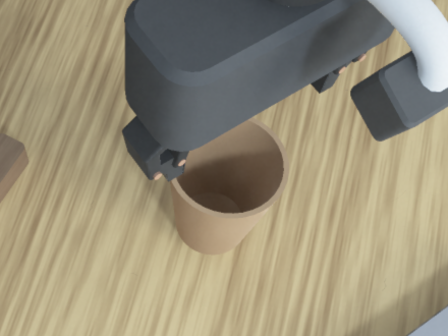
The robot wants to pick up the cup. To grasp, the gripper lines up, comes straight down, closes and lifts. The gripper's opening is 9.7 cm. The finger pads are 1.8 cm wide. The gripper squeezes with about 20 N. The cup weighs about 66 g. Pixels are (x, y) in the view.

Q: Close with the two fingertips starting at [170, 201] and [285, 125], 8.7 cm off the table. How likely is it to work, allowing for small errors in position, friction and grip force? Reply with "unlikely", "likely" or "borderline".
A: likely
